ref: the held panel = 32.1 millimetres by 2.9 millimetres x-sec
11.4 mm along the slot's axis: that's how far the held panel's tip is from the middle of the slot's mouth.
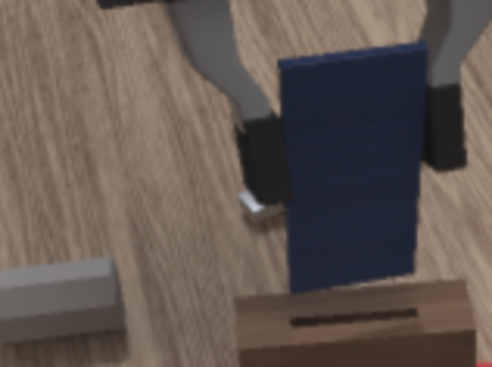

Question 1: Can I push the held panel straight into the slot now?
Not yet. Swing the held panel's tail end 3° left and 3° away from the camera, pivoting on its tip. Twist it 11° clockwise, as seen from its tail end. Then guide it straight in.
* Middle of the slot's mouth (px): [354, 317]
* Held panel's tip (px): [352, 281]
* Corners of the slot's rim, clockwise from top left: [289, 318], [416, 307], [418, 317], [290, 328]
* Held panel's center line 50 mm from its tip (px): [353, 96]
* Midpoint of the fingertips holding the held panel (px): [354, 176]
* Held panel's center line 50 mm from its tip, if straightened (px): [340, 90]
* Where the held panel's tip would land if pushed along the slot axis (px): [354, 318]
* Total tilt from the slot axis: 4°
